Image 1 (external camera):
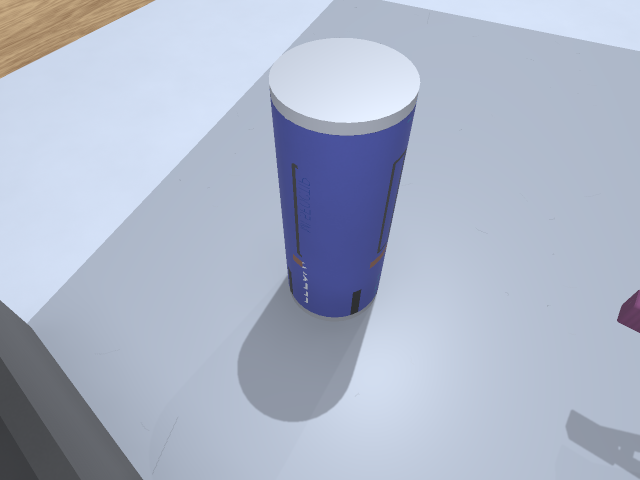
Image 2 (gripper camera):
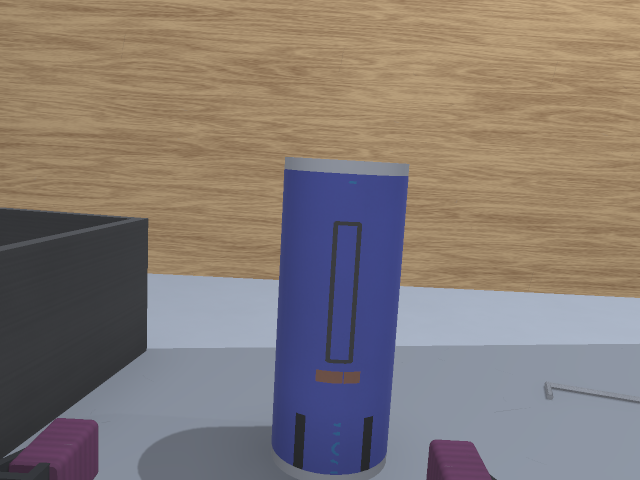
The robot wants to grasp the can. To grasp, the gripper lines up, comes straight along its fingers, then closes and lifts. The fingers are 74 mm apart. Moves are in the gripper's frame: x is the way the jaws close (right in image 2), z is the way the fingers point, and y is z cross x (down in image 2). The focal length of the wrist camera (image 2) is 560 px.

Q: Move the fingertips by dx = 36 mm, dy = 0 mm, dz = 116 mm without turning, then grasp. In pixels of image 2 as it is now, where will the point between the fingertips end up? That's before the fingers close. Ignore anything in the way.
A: (375, 318)

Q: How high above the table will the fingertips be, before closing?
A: 67 mm

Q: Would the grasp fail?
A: Yes.

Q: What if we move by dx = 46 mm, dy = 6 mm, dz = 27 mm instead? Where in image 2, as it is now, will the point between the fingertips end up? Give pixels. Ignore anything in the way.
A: (440, 436)

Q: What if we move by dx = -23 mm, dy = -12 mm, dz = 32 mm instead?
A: (197, 352)

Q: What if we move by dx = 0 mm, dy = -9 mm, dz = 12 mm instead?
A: (270, 395)

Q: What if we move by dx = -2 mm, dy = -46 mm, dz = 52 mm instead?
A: (282, 225)

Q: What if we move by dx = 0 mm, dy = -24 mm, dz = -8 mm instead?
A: (263, 369)

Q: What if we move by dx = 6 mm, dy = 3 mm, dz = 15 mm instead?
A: (290, 436)

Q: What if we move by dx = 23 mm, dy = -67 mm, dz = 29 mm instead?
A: (376, 161)
